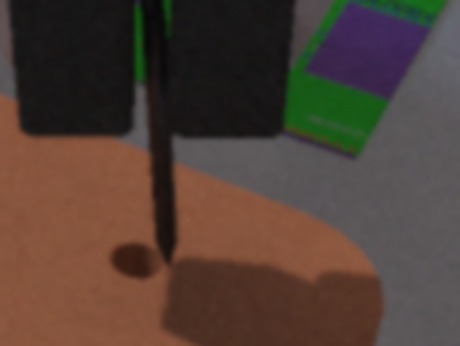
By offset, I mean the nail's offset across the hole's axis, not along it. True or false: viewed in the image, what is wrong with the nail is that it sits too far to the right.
True
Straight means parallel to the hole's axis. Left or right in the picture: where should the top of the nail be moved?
Right
